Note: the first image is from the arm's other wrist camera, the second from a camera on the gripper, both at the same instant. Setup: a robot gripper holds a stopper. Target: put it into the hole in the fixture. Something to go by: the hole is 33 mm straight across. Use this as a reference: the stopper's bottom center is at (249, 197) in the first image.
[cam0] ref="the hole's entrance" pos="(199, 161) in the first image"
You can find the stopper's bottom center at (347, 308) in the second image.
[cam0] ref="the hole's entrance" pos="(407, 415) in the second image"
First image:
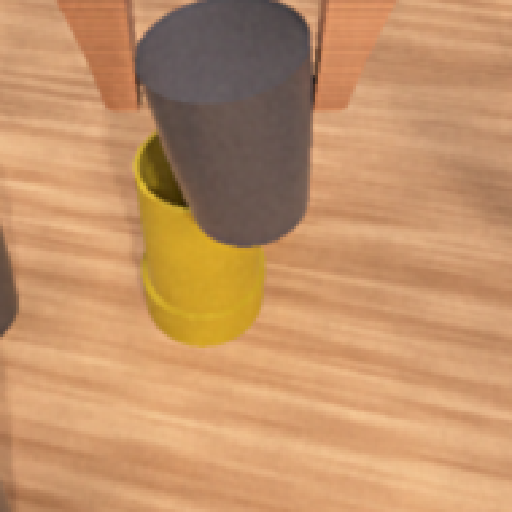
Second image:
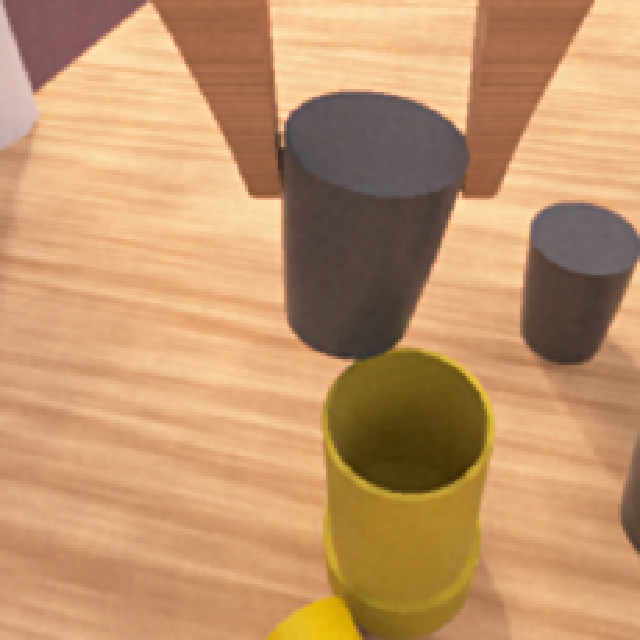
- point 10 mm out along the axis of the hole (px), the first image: (198, 135)
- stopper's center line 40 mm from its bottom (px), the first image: (225, 66)
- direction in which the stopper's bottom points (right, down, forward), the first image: [0.14, 0.74, 0.66]
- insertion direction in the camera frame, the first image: [0.00, 0.75, 0.66]
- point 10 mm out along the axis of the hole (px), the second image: (409, 386)
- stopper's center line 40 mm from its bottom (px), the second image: (373, 162)
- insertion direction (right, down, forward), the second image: [0.00, 0.79, 0.61]
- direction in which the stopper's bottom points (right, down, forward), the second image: [-0.14, 0.79, 0.60]
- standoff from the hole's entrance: 9.5 mm
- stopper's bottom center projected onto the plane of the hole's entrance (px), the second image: (348, 336)
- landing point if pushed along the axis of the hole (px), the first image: (248, 223)
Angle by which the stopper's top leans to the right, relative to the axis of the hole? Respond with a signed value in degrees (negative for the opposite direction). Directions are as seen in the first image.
-8
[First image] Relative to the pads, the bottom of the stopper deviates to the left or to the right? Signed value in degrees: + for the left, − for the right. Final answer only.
-8
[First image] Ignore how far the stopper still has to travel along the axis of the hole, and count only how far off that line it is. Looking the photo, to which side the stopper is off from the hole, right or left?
Right
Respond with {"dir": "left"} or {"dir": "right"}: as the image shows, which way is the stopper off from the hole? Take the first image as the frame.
{"dir": "right"}
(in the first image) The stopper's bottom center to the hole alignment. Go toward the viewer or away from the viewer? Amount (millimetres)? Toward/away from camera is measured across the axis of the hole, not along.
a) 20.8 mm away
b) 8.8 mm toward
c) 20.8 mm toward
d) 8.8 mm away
a
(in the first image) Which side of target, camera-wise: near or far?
Near.
